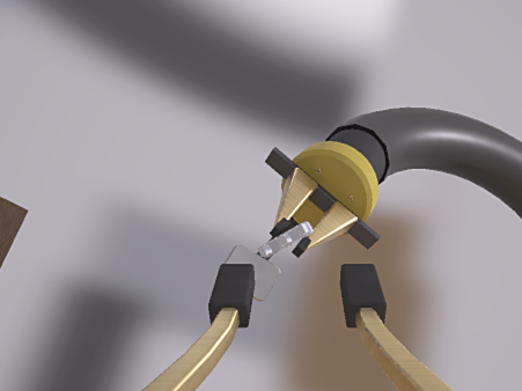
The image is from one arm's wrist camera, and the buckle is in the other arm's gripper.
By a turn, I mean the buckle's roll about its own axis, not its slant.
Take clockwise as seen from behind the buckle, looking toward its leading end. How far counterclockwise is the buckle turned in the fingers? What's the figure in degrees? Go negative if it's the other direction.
21
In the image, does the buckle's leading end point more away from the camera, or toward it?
toward
